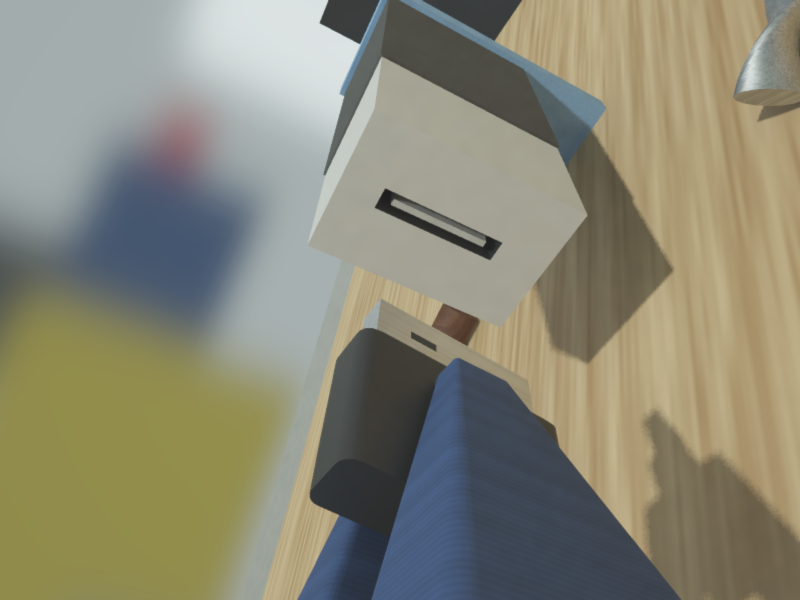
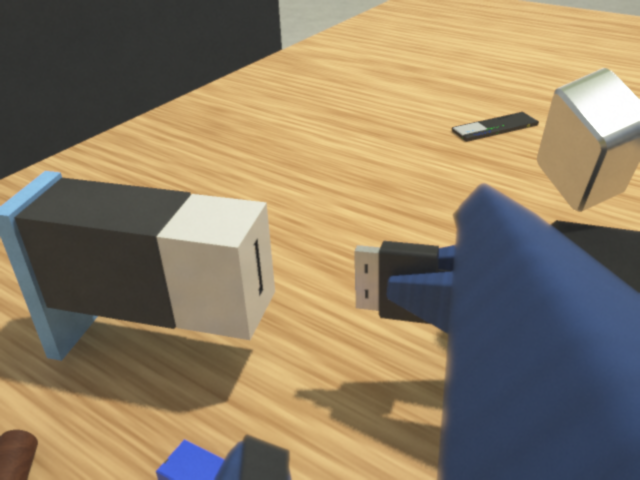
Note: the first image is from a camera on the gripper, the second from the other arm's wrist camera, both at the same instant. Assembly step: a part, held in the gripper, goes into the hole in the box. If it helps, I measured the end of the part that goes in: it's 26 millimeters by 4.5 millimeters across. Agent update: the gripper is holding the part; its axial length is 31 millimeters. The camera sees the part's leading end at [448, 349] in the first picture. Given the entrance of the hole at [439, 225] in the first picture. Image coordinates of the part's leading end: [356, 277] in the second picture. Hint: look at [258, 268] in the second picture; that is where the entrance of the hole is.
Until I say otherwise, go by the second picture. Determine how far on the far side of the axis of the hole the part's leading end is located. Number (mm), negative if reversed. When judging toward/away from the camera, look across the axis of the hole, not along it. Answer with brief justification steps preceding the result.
The second picture: leading end at [356, 277], hole at [258, 268]
The first picture: leading end at [448, 349], hole at [439, 225]
Let g be the gap along the axis, d the offset away from the second picture's camera, and s the offset downward in the second picture
s ≈ -1.8 mm
In the second picture it looks 37.7 mm out along the axis: 0.95 g + 0.32 d = 37.7
In the first picture it looks 0.1 mm across the axis (right is positive): 0.95 d + 0.32 s = 0.1
Solving: g = 39.4 mm, d = 0.7 mm
So: 0.7
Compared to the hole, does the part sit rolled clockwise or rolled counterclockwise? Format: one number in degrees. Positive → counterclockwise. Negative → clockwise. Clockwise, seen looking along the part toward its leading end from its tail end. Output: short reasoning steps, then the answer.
Across its leading end, its midline runs from [355, 247] to [356, 305]
Matched to the hole, that would run from [354, 249] to [357, 303]
So it's rolled about 6° clockwise
So: -6
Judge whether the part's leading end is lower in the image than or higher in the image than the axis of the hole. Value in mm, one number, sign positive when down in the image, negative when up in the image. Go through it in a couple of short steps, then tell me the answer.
Leading end at [356, 277], hole at [258, 268]
Gap along the axis ≈ 39.6 mm
Pushed straight in, it lands at [259, 263]
Its miss has a component of 4.4 px up in the image
Scale that way ≈ 2.5 px/mm
Offset = 4.4 / 2.5 = 1.8 mm
So: -1.8
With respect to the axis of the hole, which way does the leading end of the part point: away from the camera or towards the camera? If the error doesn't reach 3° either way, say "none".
none
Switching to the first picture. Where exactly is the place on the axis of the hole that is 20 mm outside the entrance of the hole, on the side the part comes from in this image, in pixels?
[443, 283]
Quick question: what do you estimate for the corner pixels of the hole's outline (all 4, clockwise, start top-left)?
[385, 187], [502, 242], [490, 260], [374, 207]
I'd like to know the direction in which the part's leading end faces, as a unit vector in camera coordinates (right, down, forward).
[0.05, -0.58, 0.82]
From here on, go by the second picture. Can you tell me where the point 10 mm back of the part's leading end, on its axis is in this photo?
[381, 279]
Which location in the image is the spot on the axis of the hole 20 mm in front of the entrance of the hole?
[306, 274]
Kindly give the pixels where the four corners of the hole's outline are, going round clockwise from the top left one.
[257, 237], [263, 289], [259, 297], [253, 244]
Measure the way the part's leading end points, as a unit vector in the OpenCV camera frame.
[-0.96, -0.09, 0.26]
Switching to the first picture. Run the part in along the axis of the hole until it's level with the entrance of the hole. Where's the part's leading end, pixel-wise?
[439, 217]
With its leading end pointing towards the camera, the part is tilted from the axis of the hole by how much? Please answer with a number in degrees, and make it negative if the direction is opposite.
-1
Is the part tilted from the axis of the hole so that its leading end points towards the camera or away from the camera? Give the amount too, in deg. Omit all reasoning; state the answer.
1° away
